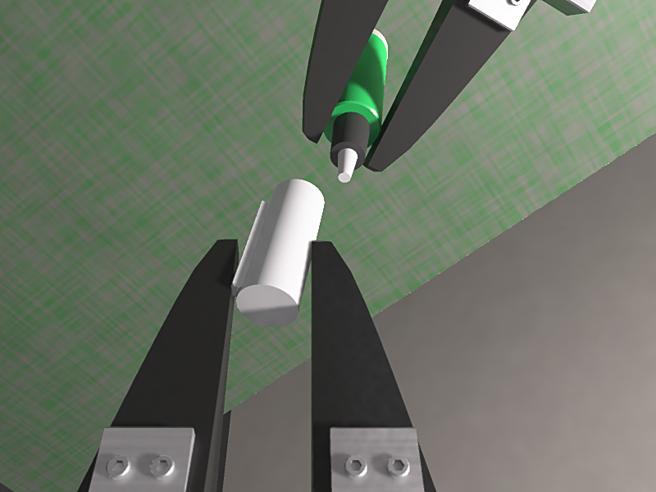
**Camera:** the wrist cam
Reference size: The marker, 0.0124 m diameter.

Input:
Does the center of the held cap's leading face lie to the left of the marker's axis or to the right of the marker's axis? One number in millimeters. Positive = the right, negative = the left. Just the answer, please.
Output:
-12.5
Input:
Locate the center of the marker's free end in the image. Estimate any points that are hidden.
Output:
(344, 177)
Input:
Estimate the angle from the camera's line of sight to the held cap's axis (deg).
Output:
40°
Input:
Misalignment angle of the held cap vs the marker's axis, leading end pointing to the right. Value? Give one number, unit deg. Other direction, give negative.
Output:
2
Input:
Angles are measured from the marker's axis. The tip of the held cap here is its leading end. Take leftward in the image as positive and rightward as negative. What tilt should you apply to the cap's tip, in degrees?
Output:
2°
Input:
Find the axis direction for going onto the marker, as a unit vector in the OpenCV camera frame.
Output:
[0.11, -0.69, 0.72]
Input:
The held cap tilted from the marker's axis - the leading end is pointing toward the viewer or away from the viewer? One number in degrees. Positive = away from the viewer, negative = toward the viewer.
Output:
0
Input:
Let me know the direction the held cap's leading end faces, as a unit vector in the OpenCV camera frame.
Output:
[0.14, -0.68, 0.72]
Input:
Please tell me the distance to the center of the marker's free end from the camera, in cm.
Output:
18.3 cm
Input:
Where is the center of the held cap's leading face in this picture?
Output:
(298, 199)
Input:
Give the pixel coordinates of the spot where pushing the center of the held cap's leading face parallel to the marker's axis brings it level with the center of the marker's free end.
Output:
(301, 187)
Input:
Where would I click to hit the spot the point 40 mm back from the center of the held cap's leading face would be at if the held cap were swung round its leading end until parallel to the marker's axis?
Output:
(276, 299)
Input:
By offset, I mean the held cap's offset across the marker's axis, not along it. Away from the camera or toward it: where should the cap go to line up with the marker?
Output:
Toward it
